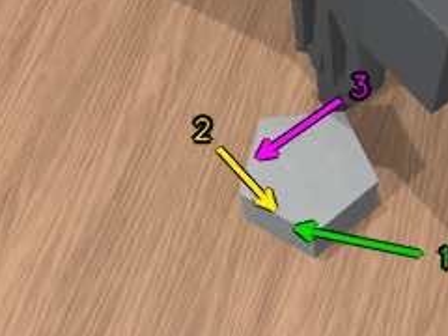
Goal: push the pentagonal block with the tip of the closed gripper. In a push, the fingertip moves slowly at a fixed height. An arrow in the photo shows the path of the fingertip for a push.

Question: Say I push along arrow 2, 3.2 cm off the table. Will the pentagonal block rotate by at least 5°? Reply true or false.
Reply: true
